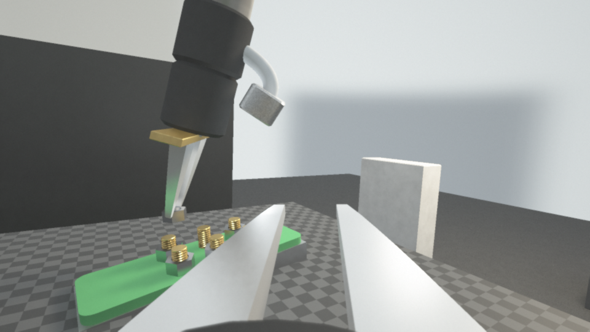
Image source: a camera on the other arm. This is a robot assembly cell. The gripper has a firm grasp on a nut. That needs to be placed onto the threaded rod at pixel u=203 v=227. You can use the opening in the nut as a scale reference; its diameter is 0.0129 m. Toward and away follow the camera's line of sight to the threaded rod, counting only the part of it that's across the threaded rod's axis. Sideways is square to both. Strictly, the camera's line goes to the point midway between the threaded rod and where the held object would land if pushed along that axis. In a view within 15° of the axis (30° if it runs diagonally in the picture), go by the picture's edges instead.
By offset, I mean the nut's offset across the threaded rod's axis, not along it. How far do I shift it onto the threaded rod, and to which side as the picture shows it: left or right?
23.8 mm to the right
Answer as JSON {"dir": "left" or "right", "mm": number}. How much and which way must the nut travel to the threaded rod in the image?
{"dir": "right", "mm": 23.8}
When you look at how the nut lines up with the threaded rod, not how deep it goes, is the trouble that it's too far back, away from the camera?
Yes
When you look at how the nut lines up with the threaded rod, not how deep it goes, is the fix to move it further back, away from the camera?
No
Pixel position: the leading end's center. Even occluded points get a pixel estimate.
(175, 219)
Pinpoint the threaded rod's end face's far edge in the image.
(203, 225)
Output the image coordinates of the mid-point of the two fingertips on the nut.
(173, 212)
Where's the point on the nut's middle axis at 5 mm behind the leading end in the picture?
(174, 214)
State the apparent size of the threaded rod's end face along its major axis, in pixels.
13 px
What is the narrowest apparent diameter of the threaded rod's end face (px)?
4 px
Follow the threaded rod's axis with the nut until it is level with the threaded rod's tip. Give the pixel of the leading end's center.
(175, 224)
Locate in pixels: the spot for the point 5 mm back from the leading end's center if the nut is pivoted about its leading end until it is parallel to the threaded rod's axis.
(174, 214)
